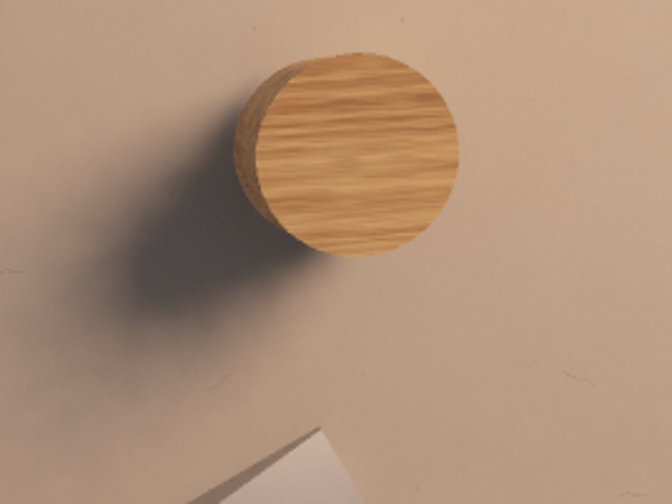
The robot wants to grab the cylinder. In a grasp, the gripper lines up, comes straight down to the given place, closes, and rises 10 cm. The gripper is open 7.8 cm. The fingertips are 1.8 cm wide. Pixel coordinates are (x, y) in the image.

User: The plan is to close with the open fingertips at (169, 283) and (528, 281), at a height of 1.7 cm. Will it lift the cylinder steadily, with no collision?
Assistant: No.
